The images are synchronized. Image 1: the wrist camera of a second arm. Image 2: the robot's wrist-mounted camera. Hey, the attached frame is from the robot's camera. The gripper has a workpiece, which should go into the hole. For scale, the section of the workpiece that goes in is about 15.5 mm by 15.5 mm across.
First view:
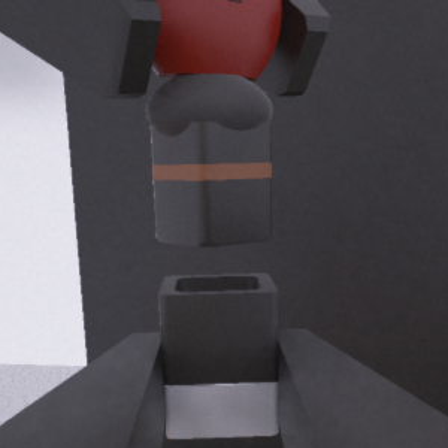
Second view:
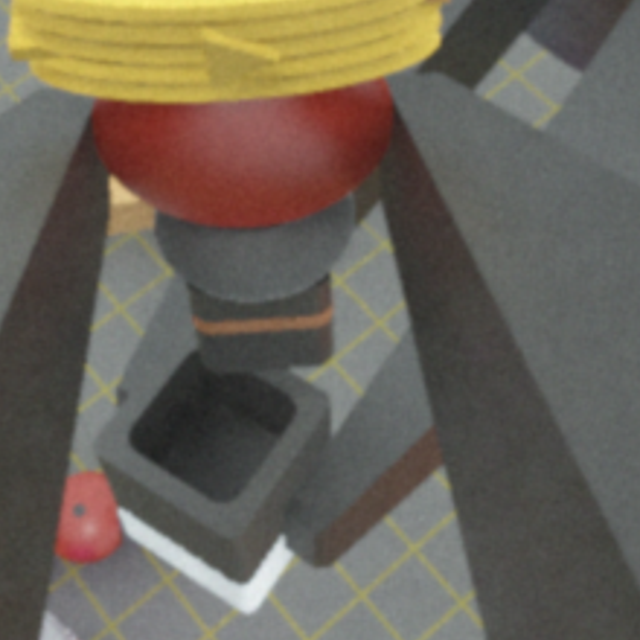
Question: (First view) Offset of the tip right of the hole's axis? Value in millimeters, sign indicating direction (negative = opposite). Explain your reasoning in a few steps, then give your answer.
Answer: Tip at (213, 240), hole at (217, 283)
Gap along the axis ≈ 9.5 mm
Pushed straight in, it lands at (215, 294)
Its miss has a component of 2.3 px left
Scale that way ≈ 5.41 px/mm
Offset = 2.3 / 5.41 = 0.4 mm
So: -0.4
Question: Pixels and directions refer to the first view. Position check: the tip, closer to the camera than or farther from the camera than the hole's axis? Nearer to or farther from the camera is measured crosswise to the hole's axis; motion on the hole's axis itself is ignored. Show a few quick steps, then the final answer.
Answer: The first view: tip at (213, 240), hole at (217, 283)
The second view: tip at (266, 314), hole at (212, 422)
Let g be the gap along the axis, d the offset away from the first view's camera, and s the offset to the right in the first view
s ≈ -0.4 mm
In the first view it looks 7.3 mm out along the axis: 0.99 g + 0.17 d = 7.3
In the second view it looks 8.9 mm across the axis (right is positive): -0.74 d - 0.68 s = 8.9
Solving: g = 9.4 mm, d = -11.7 mm
So: closer
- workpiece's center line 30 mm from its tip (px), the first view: (208, 51)
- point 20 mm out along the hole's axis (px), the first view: (214, 176)
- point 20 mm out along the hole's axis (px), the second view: (195, 344)
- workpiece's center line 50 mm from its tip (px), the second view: (232, 37)
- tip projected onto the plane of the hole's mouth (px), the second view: (270, 351)
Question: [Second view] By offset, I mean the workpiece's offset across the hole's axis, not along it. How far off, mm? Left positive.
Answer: -8.4 mm
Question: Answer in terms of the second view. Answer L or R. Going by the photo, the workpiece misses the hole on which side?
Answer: R
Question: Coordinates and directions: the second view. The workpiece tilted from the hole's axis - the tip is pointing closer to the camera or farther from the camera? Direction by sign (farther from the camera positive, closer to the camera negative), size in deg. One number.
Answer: 0
